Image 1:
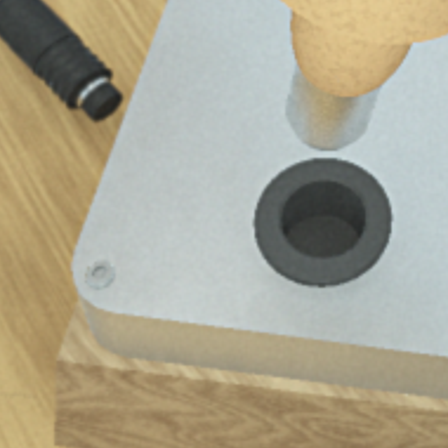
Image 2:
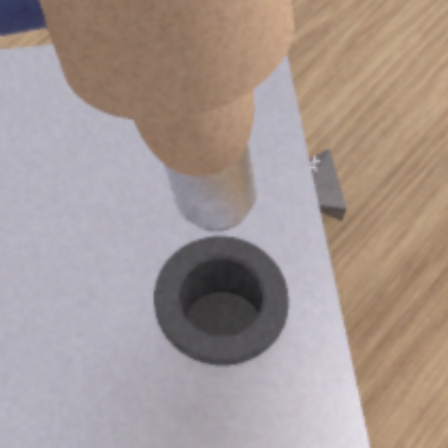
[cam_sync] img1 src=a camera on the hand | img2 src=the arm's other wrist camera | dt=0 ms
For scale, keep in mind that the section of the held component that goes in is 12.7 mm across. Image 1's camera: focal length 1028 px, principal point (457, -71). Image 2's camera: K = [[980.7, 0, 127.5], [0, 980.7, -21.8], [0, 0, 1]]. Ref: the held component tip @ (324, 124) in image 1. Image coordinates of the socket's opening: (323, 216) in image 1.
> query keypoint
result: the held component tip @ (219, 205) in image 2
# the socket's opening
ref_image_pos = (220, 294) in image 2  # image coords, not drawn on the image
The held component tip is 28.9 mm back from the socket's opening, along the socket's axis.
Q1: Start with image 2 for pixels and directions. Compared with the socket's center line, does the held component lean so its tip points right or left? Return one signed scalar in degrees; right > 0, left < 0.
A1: +7

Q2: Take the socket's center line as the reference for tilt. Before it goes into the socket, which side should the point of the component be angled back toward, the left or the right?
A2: It should be angled back toward the left.

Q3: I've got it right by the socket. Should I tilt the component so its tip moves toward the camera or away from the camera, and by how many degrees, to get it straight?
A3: Tip away from the camera, 8°
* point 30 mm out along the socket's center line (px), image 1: (328, 117)
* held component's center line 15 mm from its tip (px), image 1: (343, 57)
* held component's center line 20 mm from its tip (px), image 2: (195, 113)
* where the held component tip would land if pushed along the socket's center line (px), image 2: (224, 296)
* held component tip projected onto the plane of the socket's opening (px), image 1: (320, 219)
